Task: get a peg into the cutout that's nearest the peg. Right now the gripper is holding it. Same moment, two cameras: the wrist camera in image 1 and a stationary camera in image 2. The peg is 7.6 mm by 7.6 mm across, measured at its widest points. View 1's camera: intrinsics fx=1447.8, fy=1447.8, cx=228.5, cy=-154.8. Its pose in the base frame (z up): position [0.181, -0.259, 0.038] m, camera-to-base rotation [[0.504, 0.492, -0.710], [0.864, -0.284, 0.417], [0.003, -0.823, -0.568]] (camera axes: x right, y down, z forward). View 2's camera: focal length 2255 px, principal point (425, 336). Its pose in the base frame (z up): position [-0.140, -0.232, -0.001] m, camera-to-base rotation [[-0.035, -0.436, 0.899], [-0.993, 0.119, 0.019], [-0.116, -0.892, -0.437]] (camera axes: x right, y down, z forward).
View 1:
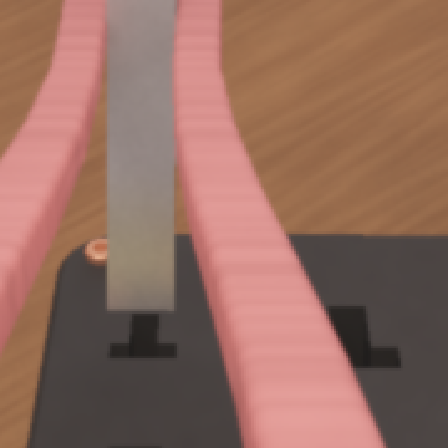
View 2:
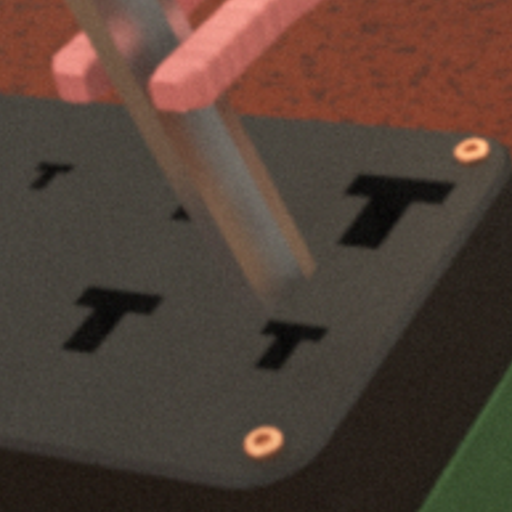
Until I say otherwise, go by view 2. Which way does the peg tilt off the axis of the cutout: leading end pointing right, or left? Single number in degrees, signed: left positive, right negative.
-7
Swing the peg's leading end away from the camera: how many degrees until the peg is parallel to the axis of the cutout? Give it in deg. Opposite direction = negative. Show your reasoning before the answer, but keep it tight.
Leading end at (272, 289)
30 mm back along its center line: (163, 92)
If it were straight, that would be at (192, 56)
The difference has a component of 20.4 px towards the camera
At about 4.95 px/mm, that's 20.4 / 4.95 = 4.1 mm
Its tail end leans asin(4.1 / 30) = 8° that way, so its leading end points away from the camera
Final answer: -8
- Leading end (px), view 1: (141, 294)
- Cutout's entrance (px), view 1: (144, 335)
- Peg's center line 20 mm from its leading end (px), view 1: (142, 131)
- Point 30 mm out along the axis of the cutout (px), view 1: (139, 118)
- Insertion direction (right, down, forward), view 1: [0.00, 0.93, 0.36]
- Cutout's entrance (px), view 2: (283, 346)
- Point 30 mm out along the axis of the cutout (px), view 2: (205, 121)
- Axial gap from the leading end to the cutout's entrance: 7.0 mm
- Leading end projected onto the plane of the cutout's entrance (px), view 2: (289, 338)
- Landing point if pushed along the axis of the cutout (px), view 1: (143, 343)
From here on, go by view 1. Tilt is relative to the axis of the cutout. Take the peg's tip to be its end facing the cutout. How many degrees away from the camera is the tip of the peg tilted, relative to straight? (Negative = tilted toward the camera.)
-11°
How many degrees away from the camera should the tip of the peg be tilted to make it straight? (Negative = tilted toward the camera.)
11°
